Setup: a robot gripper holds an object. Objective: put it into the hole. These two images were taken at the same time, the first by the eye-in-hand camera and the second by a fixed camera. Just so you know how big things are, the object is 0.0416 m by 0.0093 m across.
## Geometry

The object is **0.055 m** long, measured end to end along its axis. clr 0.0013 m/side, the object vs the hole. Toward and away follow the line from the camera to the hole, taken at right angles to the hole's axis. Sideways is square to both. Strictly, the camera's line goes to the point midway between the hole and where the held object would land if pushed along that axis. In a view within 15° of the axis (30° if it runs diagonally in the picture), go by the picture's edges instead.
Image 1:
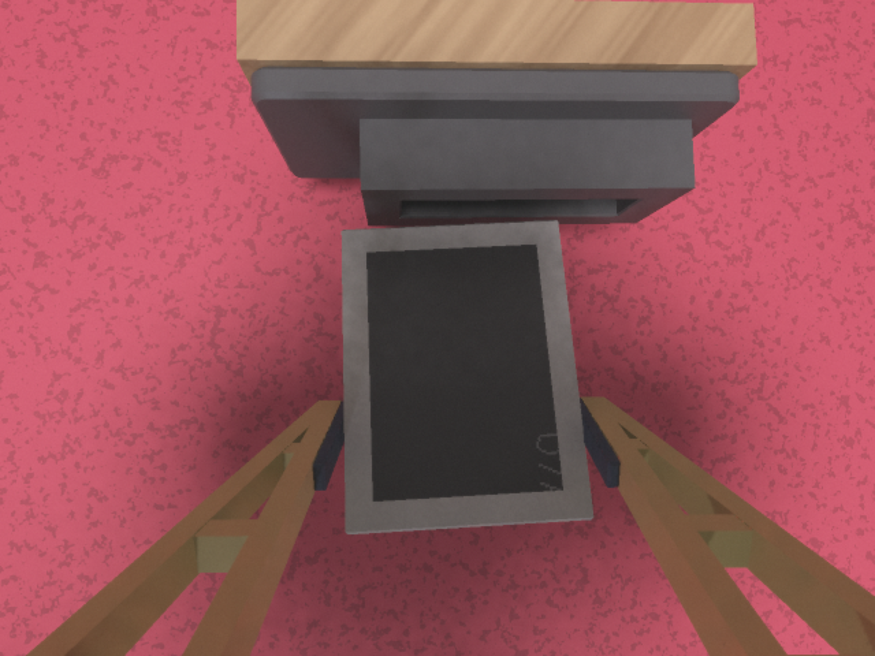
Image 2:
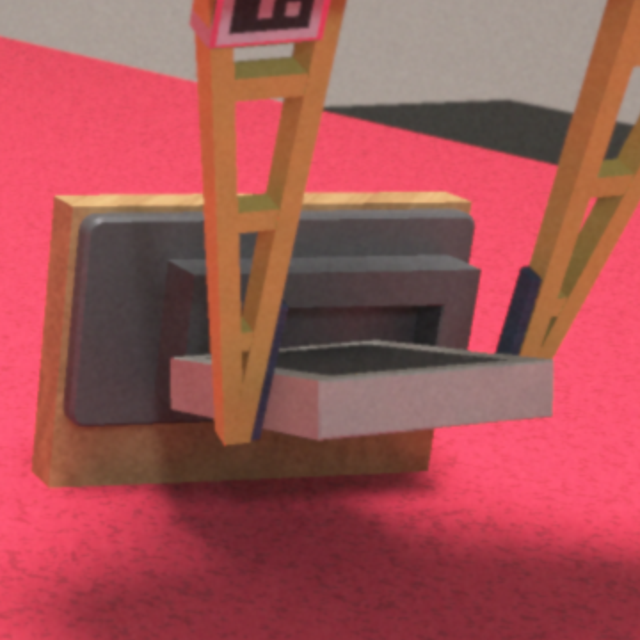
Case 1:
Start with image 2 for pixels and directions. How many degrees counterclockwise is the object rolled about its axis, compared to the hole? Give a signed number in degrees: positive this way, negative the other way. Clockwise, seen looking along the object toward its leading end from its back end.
3
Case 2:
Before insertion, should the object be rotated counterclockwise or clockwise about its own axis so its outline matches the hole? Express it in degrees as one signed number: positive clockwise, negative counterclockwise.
3
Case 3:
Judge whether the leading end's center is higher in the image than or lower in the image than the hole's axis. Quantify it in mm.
10.6 mm lower
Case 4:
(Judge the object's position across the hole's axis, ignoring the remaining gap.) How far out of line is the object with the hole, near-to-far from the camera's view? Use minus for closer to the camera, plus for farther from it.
-8.6 mm
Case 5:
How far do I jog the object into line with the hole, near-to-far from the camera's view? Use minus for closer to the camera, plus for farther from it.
+8.6 mm
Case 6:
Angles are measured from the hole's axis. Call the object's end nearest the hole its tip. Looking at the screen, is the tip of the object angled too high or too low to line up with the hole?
Too low
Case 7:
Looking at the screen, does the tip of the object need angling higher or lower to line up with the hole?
Higher
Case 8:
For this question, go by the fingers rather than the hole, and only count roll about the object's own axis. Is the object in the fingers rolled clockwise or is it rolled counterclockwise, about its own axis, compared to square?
clockwise
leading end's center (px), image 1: [449, 234]
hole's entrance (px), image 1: [516, 208]
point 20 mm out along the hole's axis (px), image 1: [520, 312]
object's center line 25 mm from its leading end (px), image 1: [457, 356]
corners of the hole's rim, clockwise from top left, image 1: [401, 201], [641, 199], [616, 215], [401, 217]
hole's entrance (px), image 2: [331, 339]
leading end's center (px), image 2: [274, 374]
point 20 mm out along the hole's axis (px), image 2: [384, 368]
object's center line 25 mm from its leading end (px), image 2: [342, 384]
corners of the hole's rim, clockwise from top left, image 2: [225, 311], [443, 305], [433, 367], [217, 374]
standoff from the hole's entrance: 3.6 mm
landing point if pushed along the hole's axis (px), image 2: [265, 368]
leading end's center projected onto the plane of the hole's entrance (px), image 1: [448, 216]
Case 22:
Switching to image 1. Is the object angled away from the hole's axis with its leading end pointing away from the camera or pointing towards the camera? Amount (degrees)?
11 degrees away
